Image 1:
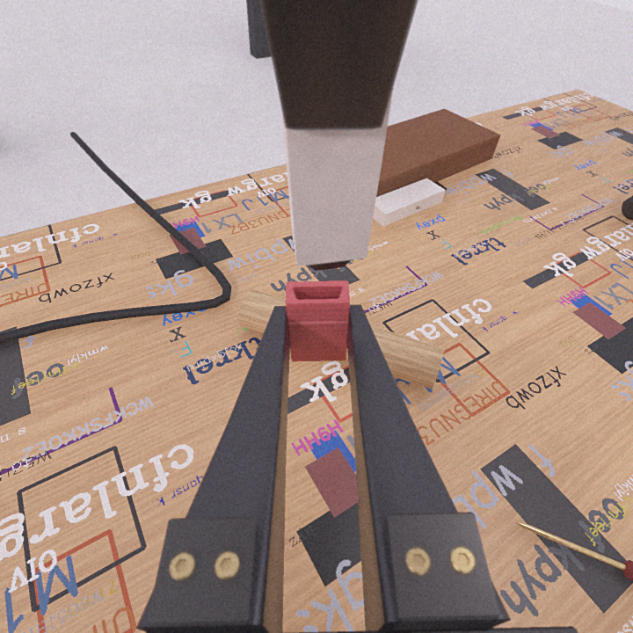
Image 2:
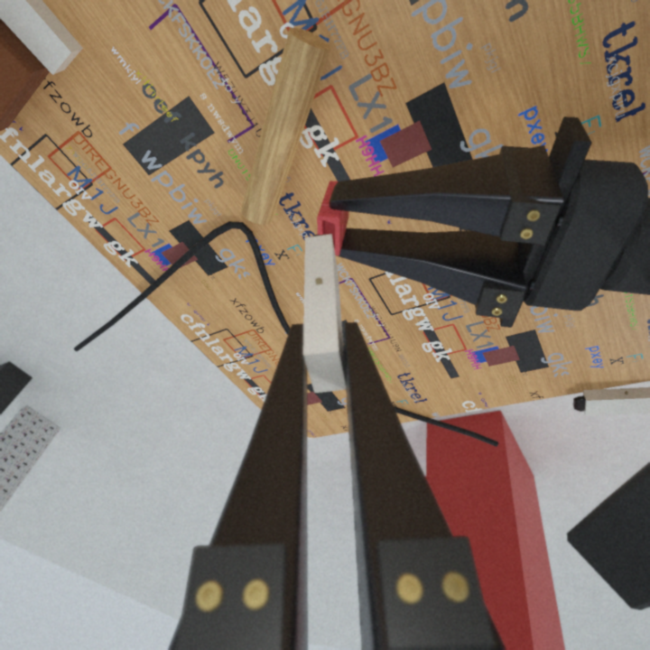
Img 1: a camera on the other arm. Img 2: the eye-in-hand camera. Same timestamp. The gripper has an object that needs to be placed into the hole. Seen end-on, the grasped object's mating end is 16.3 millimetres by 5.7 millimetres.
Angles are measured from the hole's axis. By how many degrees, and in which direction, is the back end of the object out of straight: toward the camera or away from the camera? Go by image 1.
12°, toward the camera
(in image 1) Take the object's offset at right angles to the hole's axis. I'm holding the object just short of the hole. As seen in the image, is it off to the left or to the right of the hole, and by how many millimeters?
To the right, 4 mm
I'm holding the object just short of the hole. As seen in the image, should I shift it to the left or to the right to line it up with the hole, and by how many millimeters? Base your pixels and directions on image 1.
To the left, 4 mm
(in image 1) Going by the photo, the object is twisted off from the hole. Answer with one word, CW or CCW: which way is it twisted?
CCW
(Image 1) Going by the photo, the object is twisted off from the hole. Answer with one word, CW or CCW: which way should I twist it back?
CW
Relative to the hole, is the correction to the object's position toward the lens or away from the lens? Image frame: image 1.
Toward the lens
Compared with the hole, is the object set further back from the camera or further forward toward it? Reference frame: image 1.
Further back
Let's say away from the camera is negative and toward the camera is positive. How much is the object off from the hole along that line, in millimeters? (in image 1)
-1 mm
